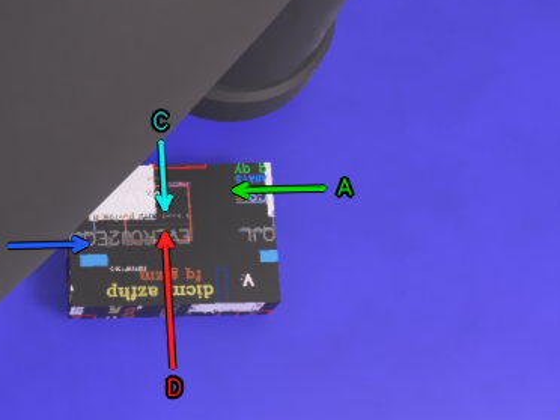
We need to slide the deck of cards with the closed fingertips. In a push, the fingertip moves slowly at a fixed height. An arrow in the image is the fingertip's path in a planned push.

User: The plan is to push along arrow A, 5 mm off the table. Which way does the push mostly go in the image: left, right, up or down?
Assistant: left

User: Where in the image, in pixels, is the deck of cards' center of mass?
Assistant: (168, 241)

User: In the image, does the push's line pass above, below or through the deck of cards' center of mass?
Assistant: Above it

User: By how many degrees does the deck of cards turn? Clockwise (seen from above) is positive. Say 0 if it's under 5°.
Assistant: -9
